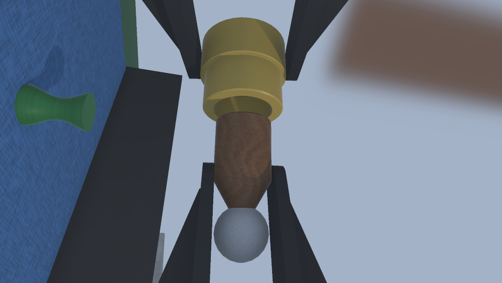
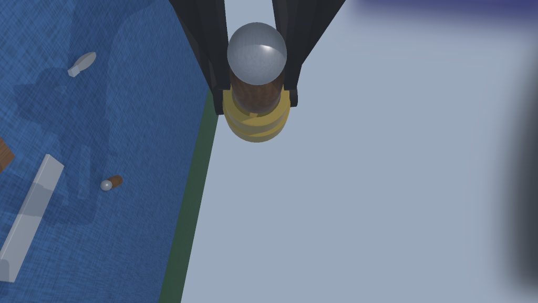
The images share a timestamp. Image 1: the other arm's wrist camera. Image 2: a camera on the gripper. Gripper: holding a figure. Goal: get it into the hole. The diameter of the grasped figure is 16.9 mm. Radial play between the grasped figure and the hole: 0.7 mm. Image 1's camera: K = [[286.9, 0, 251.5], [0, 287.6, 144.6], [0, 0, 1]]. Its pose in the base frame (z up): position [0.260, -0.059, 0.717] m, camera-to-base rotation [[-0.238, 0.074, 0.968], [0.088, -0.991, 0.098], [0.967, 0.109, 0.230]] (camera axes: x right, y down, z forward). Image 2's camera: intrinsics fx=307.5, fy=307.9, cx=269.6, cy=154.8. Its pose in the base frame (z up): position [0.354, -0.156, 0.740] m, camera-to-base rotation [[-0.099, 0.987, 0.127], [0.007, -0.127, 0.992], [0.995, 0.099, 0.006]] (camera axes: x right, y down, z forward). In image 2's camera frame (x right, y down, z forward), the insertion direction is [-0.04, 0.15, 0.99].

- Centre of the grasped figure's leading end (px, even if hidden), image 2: [257, 90]
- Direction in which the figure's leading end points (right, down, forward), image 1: [0.01, -0.96, 0.28]
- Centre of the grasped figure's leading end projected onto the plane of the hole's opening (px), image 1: [243, 111]
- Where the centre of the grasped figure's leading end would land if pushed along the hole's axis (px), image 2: [257, 94]
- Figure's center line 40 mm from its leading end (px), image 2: [257, 41]
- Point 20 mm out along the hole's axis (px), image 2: [256, 70]
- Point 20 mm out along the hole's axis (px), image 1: [242, 173]
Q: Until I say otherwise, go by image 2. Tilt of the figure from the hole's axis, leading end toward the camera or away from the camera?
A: Away
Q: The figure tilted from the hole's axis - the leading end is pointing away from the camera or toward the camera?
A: Away
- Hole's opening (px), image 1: [242, 111]
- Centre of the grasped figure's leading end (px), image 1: [243, 121]
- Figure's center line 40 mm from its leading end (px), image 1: [240, 261]
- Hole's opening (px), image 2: [256, 93]
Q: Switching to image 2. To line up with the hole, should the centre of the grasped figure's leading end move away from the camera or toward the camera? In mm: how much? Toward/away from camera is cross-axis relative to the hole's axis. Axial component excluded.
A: Away, 0.2 mm
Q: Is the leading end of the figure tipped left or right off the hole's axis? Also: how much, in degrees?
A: 0 degrees
